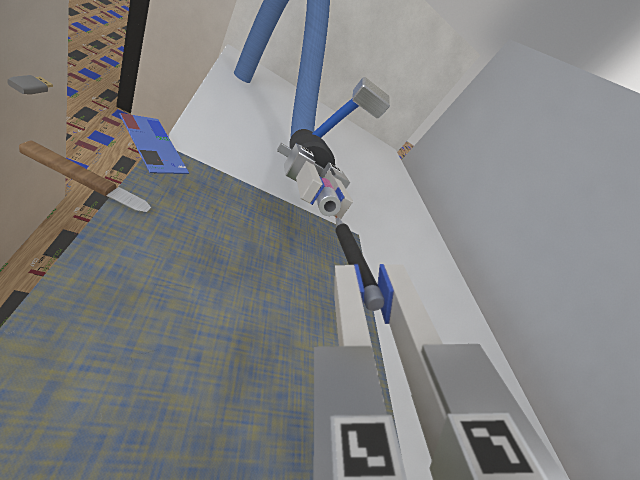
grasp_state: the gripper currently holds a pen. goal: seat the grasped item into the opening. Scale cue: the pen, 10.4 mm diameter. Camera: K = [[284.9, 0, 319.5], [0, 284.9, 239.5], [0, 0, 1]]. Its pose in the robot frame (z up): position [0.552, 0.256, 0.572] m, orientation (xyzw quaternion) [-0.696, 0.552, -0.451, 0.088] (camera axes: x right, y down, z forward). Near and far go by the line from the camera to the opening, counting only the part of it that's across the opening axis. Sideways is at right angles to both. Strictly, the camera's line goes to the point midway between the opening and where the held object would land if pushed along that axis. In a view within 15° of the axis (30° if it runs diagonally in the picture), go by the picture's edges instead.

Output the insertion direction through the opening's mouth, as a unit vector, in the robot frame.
[0.97, 0.00, -0.25]
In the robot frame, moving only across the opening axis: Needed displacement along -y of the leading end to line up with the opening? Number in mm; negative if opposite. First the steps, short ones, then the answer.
Move right ≈ -1.4 mm, along [0.20, -0.60, 0.78]
Move to the far side ≈ 1.6 mm, along [-0.15, -0.80, -0.58]
y: -1.4 × -0.6 + 1.6 × -0.8 = -0.4 mm
Answer: +0.4
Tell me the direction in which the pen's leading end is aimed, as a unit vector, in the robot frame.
[0.97, 0.01, -0.25]
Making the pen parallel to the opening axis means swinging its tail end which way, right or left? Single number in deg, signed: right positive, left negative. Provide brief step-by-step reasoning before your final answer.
Leading end at (336, 216)
50 mm back along its center line: (351, 249)
If it were straight, that would be at (350, 249)
The difference has a component of 0.5 px right
At about 1.53 px/mm, that's 0.5 / 1.53 = 0.3 mm
Its tail end leans asin(0.3 / 50) = 0° that way
Answer: 0
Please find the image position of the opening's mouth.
(330, 206)
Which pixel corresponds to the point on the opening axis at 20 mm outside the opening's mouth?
(334, 216)
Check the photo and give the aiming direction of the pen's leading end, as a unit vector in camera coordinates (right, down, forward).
[-0.15, -0.51, 0.84]
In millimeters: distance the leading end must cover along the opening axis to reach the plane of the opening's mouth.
23.4 mm
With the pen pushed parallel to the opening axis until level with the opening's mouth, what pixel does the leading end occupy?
(330, 204)
